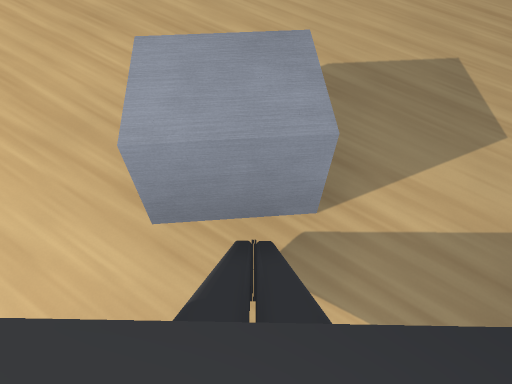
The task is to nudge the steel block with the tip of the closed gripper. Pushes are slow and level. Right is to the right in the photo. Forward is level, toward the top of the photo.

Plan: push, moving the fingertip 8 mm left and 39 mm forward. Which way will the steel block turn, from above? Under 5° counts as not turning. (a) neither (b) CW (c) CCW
a

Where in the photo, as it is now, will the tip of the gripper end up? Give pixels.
[236, 176]

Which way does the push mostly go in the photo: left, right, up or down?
up

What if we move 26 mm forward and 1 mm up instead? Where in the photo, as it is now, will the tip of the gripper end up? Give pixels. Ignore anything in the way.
[253, 200]
